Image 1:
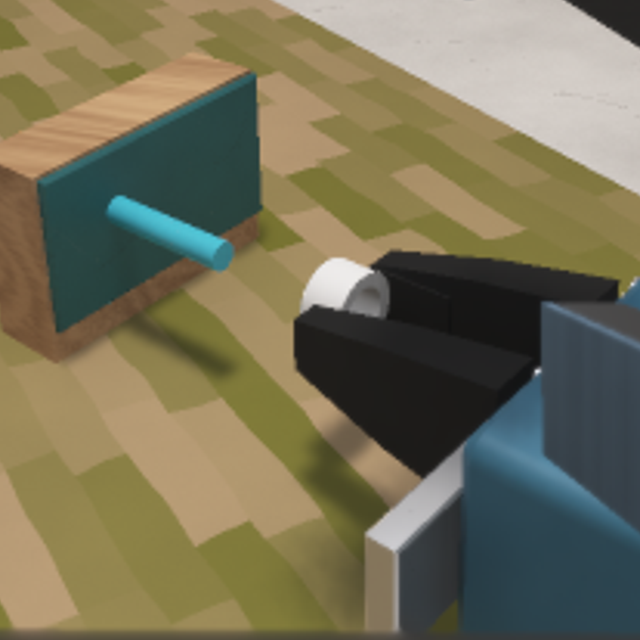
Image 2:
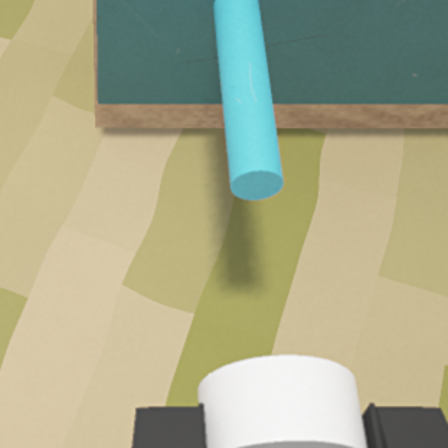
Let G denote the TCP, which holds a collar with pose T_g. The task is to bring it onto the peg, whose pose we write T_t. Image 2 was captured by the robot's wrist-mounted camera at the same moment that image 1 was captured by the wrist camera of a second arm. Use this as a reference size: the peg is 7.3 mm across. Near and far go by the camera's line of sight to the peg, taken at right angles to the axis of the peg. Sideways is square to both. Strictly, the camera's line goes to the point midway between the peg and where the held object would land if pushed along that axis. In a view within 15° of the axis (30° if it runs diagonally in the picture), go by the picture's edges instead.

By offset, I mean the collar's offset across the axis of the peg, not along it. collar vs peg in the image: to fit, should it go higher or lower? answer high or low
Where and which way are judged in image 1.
low

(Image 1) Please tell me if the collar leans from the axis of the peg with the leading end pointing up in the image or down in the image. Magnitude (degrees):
0.0°

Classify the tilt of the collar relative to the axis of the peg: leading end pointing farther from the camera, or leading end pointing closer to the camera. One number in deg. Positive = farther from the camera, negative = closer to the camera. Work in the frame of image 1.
0.0

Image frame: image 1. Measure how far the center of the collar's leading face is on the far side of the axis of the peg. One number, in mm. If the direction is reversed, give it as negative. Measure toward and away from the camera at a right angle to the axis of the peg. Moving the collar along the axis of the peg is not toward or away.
-2.1

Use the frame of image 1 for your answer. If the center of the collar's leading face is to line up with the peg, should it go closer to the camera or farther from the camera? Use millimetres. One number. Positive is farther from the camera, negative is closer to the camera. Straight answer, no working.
2.1
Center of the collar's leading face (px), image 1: [326, 298]
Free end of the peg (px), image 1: [223, 256]
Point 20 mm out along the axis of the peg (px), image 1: [291, 287]
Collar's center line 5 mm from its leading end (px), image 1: [345, 306]
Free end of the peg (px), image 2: [257, 185]
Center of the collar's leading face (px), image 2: [275, 385]
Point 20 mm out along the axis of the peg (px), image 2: [272, 316]
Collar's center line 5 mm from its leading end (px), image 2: [280, 427]
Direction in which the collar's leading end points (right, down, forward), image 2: [0.00, -0.83, 0.56]
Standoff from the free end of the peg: 30.1 mm
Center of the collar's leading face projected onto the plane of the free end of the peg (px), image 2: [251, 176]
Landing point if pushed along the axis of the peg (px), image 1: [219, 251]
